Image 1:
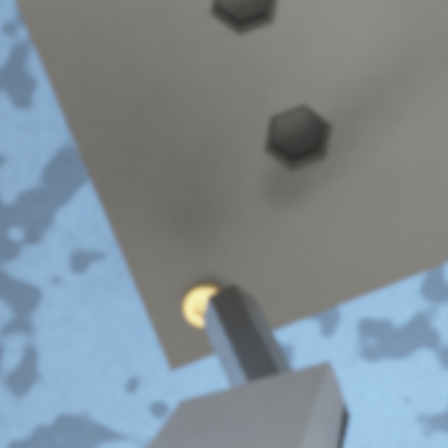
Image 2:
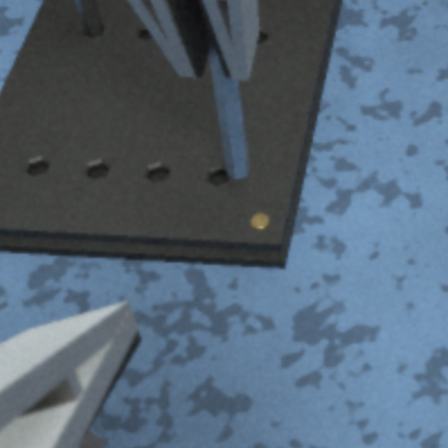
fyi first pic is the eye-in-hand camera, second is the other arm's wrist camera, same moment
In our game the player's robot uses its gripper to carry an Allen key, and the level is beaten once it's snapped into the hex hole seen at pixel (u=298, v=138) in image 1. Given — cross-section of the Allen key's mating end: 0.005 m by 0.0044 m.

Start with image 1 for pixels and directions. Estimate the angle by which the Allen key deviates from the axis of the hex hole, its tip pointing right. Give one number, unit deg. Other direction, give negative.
-9
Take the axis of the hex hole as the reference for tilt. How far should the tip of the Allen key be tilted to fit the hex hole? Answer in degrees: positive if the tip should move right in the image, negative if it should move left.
+9°
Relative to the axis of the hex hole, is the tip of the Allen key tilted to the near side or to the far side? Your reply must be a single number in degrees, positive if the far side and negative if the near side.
3
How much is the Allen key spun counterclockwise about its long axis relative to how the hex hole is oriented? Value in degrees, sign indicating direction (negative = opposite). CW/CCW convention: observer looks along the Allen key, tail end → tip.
-2
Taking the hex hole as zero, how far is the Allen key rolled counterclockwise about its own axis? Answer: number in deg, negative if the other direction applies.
-2
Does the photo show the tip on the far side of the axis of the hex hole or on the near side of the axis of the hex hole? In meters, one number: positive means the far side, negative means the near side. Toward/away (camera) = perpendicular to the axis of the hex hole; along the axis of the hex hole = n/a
0.011
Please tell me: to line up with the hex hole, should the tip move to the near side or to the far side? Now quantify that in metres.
Near side, 0.011 m
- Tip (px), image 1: (228, 309)
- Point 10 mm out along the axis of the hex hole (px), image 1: (304, 175)
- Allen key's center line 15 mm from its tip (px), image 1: (259, 375)
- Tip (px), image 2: (238, 173)
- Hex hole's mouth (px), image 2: (219, 175)
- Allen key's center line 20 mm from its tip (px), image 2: (227, 94)
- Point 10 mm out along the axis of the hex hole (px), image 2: (212, 144)
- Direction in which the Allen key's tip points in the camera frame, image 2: [0.04, 0.76, 0.65]
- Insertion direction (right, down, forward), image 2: [0.06, 0.64, 0.77]
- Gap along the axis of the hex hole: 0.012 m
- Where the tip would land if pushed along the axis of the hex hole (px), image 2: (246, 211)
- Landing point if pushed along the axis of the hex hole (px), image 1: (226, 254)
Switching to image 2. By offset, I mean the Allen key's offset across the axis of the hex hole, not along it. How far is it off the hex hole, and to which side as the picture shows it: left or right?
4 mm to the right
